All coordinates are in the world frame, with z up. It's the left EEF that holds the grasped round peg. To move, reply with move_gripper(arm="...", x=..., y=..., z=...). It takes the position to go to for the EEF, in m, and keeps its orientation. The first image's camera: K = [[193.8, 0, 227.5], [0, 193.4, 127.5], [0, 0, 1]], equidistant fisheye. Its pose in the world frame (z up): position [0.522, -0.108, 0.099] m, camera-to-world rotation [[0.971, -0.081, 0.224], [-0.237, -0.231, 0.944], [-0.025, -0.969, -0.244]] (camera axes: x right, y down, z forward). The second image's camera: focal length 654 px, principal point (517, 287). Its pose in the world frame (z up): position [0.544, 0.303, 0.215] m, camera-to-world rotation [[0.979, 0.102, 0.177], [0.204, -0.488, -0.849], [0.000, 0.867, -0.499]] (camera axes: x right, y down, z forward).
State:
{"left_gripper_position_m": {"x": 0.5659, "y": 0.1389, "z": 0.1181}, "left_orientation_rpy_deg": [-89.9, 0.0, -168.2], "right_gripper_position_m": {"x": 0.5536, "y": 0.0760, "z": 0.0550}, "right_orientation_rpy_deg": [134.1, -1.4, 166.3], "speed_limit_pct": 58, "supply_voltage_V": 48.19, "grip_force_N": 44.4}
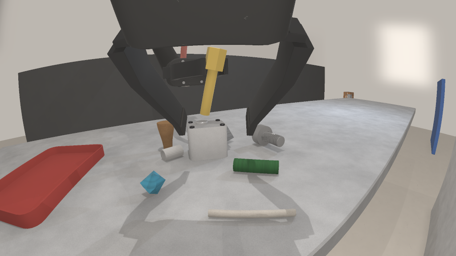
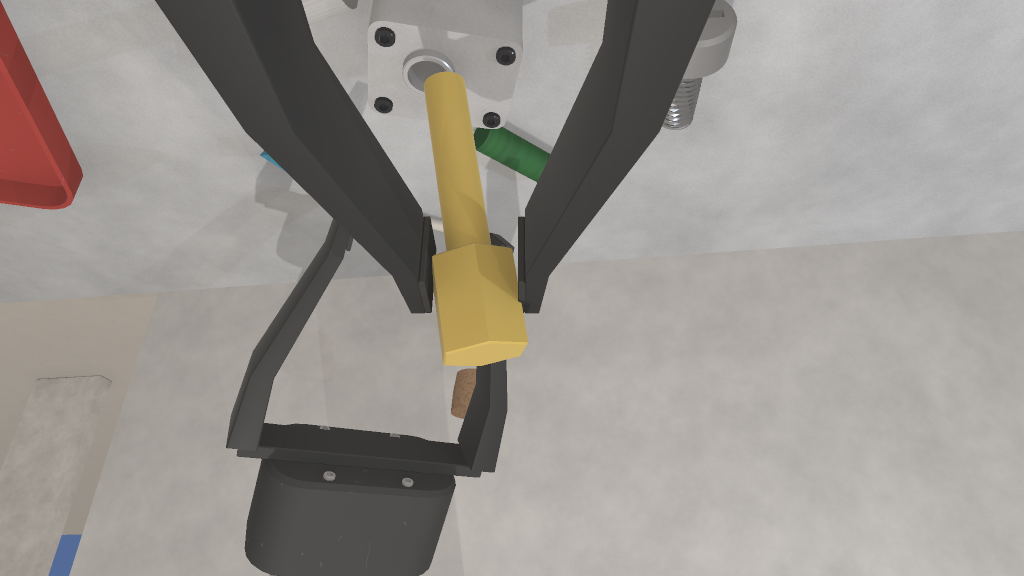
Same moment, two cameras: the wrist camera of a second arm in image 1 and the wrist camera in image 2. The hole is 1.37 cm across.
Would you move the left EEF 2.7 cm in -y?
move_gripper(arm="left", x=0.5659, y=0.1119, z=0.1181)
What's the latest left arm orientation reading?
[-89.9, 0.0, -168.2]
